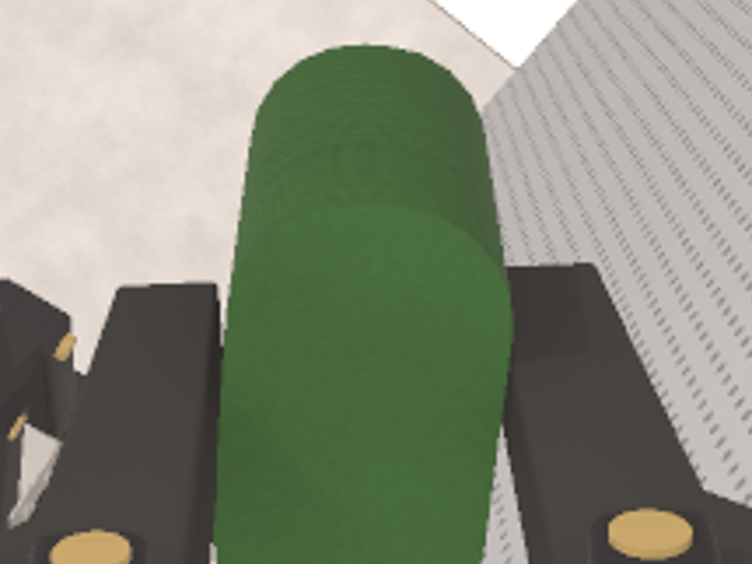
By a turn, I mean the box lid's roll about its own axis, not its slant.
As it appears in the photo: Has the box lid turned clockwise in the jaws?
Yes

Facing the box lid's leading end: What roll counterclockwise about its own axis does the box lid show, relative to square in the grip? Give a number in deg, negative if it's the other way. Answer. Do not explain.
7

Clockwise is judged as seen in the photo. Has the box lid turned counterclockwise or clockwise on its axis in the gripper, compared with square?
Clockwise

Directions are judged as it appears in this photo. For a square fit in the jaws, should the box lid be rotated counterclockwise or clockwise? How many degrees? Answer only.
Counterclockwise, 7 degrees
